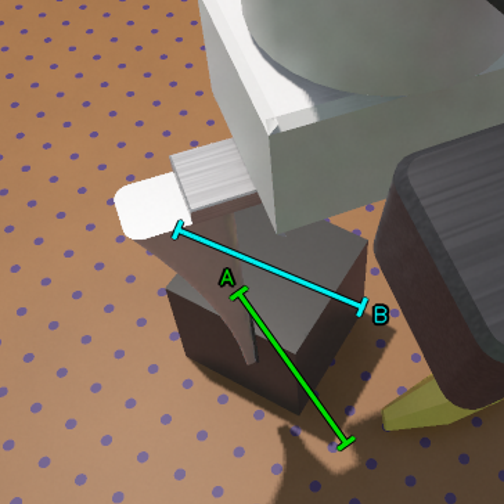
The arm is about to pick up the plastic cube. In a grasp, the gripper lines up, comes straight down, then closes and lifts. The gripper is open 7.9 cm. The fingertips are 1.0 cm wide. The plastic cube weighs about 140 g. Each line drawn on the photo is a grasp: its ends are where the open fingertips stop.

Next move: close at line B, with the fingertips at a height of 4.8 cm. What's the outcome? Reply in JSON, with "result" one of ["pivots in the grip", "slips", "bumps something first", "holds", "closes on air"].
{"result": "holds"}
